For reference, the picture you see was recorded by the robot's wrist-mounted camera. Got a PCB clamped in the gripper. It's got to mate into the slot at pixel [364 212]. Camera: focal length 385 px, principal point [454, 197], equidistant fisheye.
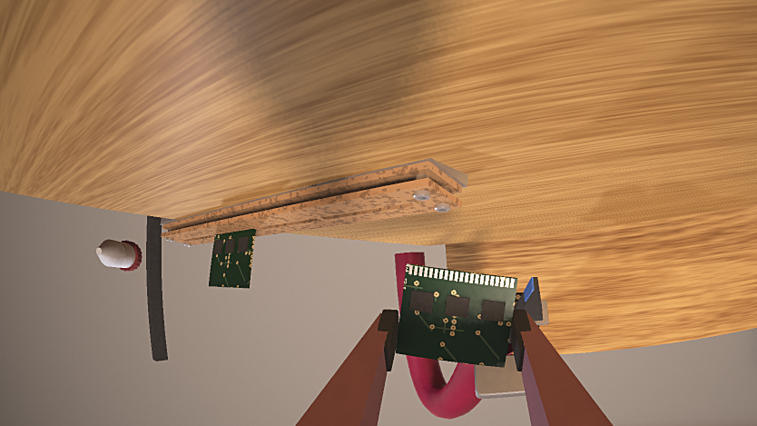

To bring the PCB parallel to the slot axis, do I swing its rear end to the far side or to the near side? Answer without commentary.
near side
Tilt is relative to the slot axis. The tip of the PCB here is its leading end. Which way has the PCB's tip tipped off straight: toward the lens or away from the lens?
Toward the lens, by 14.2°.
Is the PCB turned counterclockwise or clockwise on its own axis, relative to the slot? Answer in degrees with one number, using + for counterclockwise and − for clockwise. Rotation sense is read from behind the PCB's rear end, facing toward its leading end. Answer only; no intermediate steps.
-26.0
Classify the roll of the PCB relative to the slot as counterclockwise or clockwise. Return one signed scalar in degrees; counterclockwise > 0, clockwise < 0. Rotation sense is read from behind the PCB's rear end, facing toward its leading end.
-26.0
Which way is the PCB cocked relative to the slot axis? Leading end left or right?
right
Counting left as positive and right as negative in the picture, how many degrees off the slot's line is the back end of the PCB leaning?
5.9°
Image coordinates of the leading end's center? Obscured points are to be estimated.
[462, 271]
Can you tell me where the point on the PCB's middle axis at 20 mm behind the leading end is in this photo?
[455, 320]
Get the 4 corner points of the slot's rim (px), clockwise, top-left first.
[321, 217], [409, 203], [414, 205], [326, 219]
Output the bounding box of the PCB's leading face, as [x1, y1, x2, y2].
[407, 263, 517, 278]
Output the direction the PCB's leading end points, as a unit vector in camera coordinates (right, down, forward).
[0.13, -0.99, 0.10]
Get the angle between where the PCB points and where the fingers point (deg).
68.8
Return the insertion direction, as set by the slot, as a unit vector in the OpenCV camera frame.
[0.00, -0.94, 0.33]
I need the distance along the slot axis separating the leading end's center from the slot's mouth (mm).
22.7
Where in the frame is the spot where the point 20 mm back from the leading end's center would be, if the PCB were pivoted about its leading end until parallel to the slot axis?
[462, 322]
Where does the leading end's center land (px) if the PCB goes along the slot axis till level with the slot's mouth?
[462, 215]
